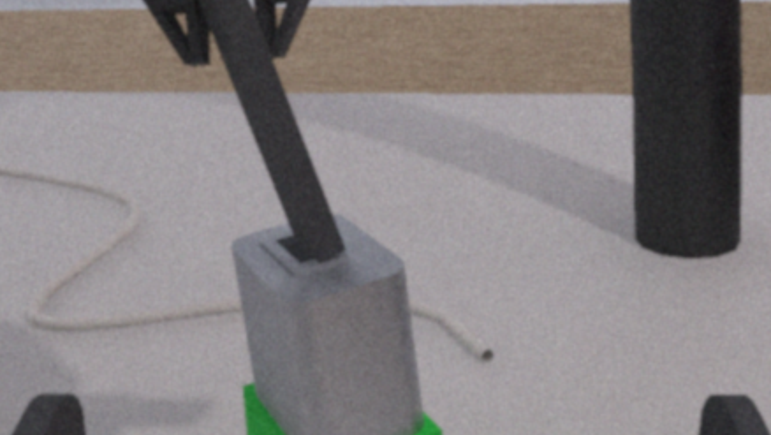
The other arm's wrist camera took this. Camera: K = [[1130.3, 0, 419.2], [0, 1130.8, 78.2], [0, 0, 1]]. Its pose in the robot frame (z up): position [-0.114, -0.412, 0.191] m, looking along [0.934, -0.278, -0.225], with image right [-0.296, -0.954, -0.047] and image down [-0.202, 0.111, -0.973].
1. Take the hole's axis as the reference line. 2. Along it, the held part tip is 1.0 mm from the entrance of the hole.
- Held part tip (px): [320, 245]
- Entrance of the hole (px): [302, 247]
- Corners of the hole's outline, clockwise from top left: [274, 240], [304, 231], [331, 254], [300, 263]
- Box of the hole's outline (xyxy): [274, 231, 331, 263]
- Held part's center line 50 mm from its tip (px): [245, 55]
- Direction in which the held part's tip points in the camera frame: [0.30, 0.89, 0.35]
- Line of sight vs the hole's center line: 68 degrees
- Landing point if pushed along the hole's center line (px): [321, 249]
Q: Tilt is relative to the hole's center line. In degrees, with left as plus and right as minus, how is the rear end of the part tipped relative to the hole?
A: +12°
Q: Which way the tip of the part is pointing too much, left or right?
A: It points too much to the right.
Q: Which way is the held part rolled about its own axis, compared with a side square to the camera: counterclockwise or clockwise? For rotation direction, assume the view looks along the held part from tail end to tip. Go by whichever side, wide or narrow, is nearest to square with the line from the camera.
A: Counterclockwise
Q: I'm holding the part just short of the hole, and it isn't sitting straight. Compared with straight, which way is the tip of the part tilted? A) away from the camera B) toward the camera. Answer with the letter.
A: A
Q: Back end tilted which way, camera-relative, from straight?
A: Toward the camera.
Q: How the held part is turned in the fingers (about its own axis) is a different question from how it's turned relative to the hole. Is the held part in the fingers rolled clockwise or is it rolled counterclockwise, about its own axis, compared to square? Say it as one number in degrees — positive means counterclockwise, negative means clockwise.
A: 30
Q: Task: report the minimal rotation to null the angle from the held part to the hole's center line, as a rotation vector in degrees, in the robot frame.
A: [12, 2, 0]
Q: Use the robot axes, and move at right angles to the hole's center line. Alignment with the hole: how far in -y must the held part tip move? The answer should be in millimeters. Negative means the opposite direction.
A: -4
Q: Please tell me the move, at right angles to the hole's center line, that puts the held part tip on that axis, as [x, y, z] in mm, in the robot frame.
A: [3.8, 3.7, -0.2]
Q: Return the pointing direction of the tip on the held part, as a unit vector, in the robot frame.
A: [0.05, -0.29, -0.96]
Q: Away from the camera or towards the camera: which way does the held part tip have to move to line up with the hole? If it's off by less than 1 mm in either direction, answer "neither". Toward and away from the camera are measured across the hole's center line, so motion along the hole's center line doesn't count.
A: Away
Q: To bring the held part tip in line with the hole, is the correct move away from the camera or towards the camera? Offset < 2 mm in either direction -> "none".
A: Away
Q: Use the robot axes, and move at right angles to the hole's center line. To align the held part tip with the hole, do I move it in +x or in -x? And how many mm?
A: +x, 4 mm
